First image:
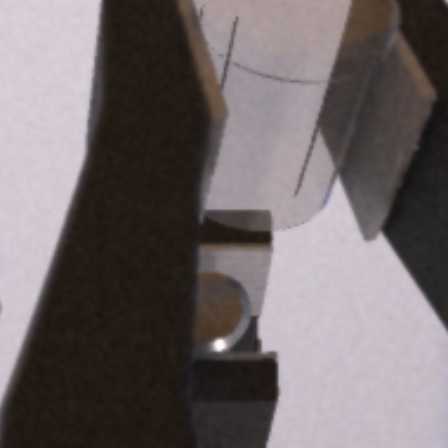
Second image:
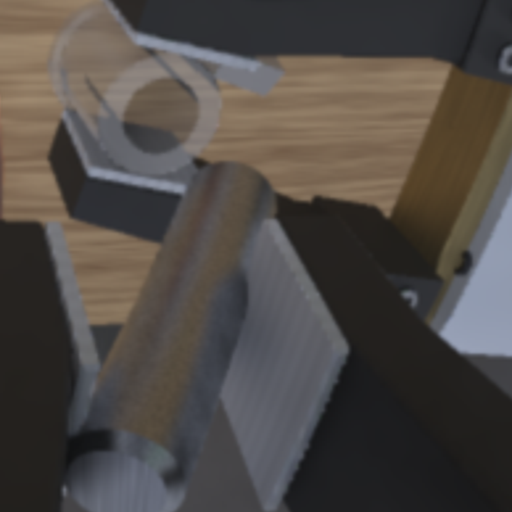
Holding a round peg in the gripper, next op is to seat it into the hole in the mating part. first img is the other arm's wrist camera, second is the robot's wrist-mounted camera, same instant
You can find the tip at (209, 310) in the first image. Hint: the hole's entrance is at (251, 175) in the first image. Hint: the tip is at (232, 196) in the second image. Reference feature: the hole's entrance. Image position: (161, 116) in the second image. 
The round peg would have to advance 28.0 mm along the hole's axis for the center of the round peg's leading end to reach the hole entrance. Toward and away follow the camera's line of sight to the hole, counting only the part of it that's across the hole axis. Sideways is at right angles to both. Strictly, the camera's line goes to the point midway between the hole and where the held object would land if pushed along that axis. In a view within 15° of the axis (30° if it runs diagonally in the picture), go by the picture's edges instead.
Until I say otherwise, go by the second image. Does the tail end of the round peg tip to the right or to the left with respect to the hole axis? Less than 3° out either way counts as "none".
left
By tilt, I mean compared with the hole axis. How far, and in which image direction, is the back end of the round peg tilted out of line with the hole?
27° to the left
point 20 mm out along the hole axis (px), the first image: (221, 276)
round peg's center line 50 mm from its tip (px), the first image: (198, 338)
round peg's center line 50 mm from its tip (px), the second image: (127, 462)
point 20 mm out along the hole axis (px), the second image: (208, 171)
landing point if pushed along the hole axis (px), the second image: (162, 116)
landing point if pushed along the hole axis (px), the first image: (250, 175)
